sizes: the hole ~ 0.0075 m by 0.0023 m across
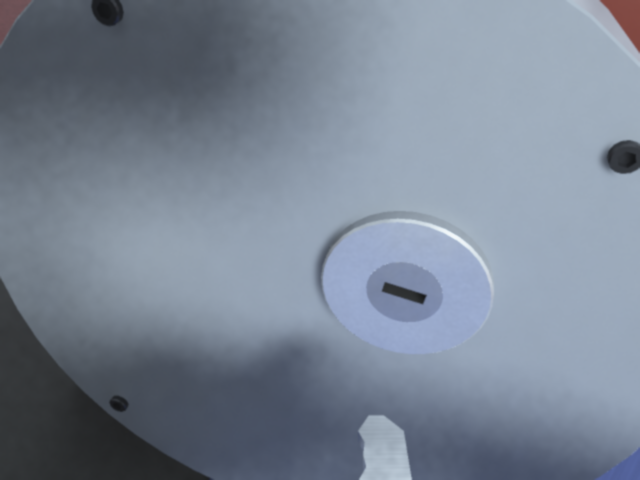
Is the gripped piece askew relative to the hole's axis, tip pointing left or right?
left
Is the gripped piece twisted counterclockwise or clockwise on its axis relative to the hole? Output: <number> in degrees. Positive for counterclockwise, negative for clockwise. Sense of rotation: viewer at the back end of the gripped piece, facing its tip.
12.0
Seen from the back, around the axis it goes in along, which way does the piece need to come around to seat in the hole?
Clockwise
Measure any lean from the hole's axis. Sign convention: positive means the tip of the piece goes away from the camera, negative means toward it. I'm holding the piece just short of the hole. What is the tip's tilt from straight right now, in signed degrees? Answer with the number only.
8.2
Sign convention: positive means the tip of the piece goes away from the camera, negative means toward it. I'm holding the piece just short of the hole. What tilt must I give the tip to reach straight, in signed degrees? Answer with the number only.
-8.2
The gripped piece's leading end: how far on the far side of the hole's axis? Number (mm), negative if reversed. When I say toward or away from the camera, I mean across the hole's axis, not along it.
5.8
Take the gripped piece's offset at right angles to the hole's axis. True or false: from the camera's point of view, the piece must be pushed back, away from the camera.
False
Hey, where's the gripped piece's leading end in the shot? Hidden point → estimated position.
[375, 420]
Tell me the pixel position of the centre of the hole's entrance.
[404, 293]
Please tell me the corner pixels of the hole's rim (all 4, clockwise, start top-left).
[384, 281], [427, 294], [423, 304], [381, 291]
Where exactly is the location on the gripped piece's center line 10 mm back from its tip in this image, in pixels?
[382, 476]
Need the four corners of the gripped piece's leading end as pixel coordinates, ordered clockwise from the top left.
[368, 415], [383, 415], [382, 425], [368, 425]
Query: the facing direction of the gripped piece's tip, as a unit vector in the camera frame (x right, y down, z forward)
[0.00, -0.47, 0.88]
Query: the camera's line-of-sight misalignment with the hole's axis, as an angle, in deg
39.8°
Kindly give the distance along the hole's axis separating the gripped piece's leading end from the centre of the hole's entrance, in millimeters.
23.1 mm
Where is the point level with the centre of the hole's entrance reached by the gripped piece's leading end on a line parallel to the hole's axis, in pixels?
[397, 317]
